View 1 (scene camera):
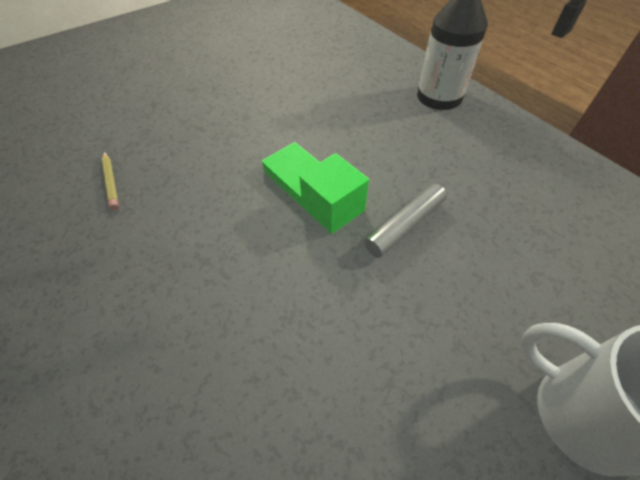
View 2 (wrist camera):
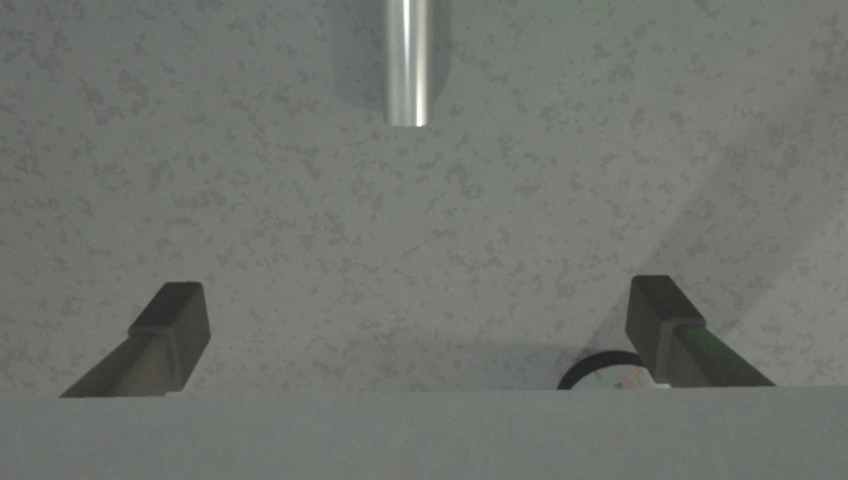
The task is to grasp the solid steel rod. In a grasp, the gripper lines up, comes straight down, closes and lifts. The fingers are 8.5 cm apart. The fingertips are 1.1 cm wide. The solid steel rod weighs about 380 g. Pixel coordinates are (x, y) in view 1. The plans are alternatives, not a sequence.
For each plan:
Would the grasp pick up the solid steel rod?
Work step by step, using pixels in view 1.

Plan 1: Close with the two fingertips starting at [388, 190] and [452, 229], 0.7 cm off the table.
Way in: clear.
The fingers overlap it by 1.7 cm from their tips.
Width at the pads: 2.3 cm
Once gripped, the pads press on it head-on.
Weight: about 380 g
Center of mass: [406, 219], 2.4 cm horizontally from the middle of where it's gripped
The pads can hold that.
Answer: Yes

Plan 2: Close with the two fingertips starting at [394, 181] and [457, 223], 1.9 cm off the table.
Way in: clear.
The fingers overlap it by 0.5 cm from their tips.
They meet a corner or a slope.
That's too steep for friction to hold.
Answer: No
